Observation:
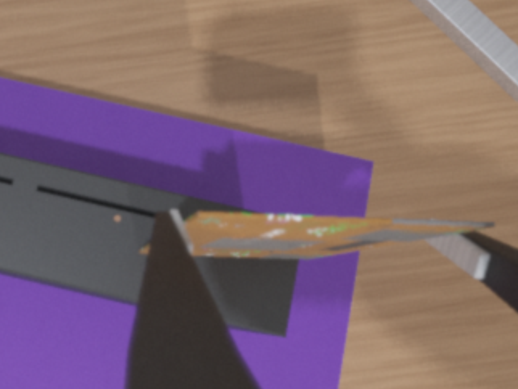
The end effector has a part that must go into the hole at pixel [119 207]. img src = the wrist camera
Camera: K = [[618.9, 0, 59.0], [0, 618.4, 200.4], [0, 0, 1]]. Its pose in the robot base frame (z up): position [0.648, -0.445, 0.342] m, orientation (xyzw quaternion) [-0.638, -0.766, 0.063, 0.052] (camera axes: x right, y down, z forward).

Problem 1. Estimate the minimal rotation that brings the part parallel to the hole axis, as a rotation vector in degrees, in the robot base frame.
[0, 0, 0]
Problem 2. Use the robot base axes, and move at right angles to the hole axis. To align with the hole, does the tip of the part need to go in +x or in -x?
-x
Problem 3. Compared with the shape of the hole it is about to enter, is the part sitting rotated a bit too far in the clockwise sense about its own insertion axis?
No
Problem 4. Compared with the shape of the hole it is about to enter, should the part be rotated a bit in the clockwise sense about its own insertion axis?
Yes
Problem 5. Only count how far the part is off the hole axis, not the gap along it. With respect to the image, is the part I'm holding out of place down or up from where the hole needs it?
down
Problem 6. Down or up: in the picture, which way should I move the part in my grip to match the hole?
up
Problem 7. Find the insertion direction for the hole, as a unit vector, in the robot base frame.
[0.00, 0.00, -1.00]
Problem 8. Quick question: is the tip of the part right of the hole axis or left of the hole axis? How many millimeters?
right, 32.8 mm
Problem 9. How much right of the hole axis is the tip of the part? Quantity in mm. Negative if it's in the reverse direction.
32.8
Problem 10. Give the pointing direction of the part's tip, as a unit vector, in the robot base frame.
[0.00, 0.00, -1.00]
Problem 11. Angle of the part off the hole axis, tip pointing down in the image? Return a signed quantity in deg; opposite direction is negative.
0
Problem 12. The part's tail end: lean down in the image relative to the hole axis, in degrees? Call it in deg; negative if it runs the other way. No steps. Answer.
0
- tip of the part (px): [223, 254]
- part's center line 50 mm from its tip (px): [277, 239]
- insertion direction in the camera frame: [0.00, 0.16, 0.99]
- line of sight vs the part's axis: 15 degrees
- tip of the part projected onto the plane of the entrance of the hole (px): [223, 255]
